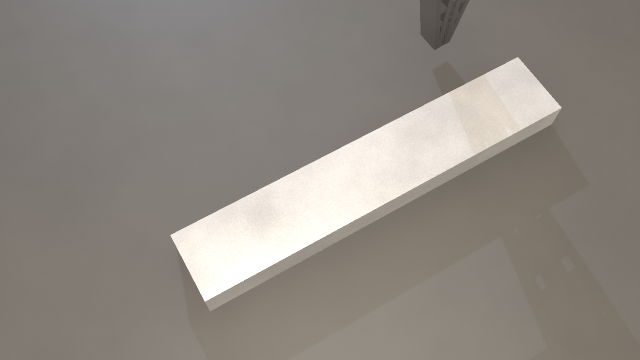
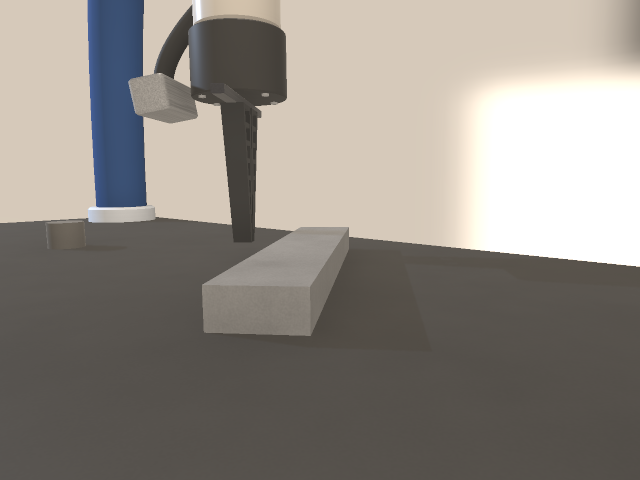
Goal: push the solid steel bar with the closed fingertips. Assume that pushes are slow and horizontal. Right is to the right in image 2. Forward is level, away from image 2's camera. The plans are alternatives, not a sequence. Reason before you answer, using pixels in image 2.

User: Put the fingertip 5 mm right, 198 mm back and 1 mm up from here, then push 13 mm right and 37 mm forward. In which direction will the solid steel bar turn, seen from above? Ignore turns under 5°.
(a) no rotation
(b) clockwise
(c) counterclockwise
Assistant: Center of mass: [303, 259]
Path: [160, 318] to [225, 290]
The line of the push goes through the center of mass.
That leaves almost no lever to turn it.
Answer: a

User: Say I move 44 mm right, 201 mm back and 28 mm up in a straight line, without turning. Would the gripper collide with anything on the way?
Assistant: Path of the gripper's tip: [244, 241] to [281, 232]
Height above the table: 9 mm to 37 mm
Nothing is in the way.
Answer: No
